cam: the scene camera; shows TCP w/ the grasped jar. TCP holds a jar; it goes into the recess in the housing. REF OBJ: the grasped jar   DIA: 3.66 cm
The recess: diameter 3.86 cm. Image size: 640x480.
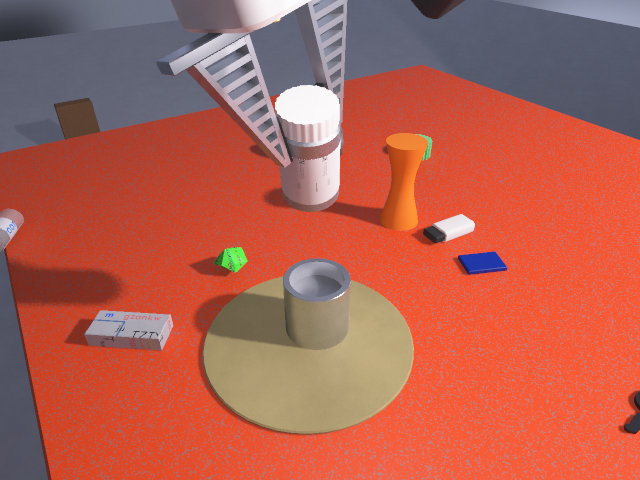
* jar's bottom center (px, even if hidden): (310, 192)
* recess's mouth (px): (316, 278)
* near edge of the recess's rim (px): (317, 296)
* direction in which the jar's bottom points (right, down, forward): [0.01, 0.62, 0.78]
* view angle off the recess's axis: 50 deg
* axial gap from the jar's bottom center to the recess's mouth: 63 mm
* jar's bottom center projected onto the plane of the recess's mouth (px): (312, 269)
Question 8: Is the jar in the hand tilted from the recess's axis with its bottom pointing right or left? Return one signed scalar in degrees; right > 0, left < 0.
+1
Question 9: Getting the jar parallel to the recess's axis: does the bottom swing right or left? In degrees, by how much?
left, 1 deg
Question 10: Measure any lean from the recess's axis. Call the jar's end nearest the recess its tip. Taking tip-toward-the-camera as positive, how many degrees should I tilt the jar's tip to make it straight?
16 degrees
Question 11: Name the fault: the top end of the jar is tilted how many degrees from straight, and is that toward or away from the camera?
16 degrees toward the camera
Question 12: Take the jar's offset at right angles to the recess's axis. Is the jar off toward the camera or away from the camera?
away from the camera
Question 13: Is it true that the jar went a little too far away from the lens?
Yes
